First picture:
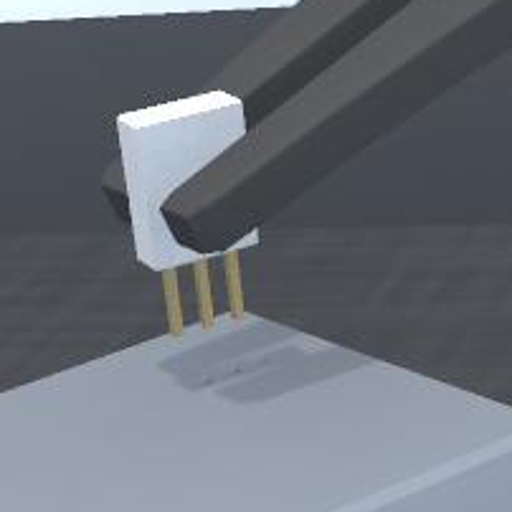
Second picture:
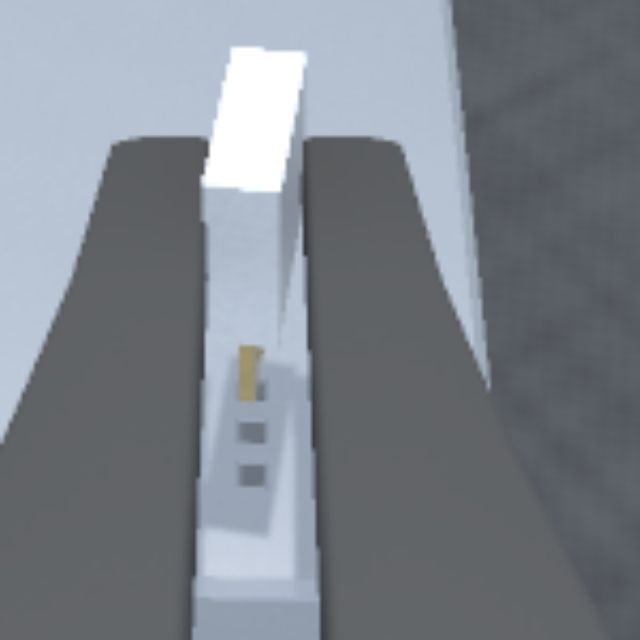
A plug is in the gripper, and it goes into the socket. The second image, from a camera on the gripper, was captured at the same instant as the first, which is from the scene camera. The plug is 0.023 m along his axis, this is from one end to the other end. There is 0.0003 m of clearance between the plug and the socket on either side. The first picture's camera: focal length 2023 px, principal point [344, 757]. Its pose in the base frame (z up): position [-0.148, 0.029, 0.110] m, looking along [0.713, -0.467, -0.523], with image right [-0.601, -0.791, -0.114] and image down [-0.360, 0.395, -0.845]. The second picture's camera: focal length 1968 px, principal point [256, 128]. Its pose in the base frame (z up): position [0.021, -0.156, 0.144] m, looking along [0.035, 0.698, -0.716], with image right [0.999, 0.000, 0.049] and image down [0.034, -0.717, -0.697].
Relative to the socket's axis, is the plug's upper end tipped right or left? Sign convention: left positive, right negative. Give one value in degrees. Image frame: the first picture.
-1.2

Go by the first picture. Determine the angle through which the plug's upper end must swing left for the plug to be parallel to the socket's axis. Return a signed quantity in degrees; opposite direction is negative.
1.2

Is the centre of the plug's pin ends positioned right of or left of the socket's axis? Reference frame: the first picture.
Left

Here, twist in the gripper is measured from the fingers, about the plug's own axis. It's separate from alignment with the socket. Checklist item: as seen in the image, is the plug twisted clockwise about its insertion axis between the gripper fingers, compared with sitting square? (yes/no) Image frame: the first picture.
Yes

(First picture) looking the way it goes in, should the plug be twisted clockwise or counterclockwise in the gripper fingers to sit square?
counterclockwise

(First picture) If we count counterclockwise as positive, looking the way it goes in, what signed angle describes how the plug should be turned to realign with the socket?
8.4°

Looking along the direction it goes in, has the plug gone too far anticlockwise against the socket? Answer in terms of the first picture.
No

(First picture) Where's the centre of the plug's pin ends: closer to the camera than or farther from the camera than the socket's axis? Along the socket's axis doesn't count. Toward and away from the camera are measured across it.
Closer

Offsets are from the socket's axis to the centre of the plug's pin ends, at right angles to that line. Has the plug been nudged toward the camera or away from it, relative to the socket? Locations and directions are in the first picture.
Toward it
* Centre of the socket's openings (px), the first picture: [233, 370]
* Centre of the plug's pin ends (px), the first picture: [208, 326]
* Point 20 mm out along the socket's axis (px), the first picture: [205, 182]
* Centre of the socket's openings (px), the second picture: [252, 430]
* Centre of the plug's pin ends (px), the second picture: [255, 353]
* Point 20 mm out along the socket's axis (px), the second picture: [268, 237]
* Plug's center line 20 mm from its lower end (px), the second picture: [255, 145]
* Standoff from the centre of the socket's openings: 5.6 mm
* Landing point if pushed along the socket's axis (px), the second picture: [251, 403]
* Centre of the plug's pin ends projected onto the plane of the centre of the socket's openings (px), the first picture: [216, 377]
